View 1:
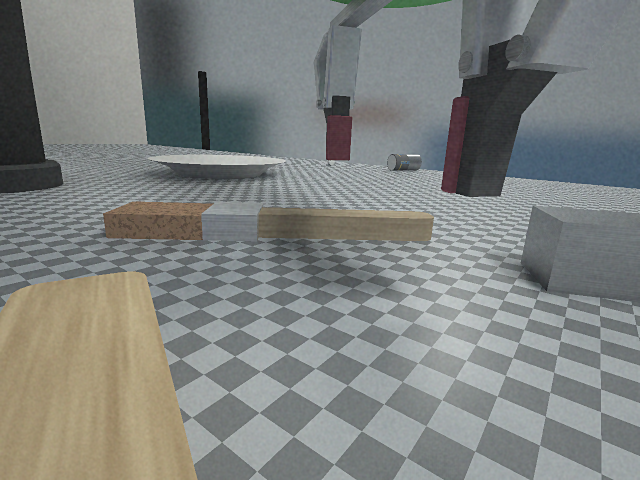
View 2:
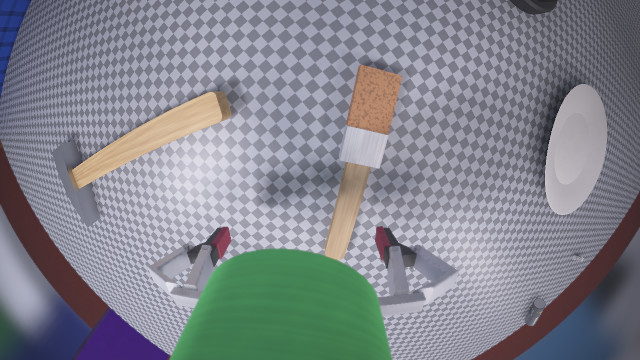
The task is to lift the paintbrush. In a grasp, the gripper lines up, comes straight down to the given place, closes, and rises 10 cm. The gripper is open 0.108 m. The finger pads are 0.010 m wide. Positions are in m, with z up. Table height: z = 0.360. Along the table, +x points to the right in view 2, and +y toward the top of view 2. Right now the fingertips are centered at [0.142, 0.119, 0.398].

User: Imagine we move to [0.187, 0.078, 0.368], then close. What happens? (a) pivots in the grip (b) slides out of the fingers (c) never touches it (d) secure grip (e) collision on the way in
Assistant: d
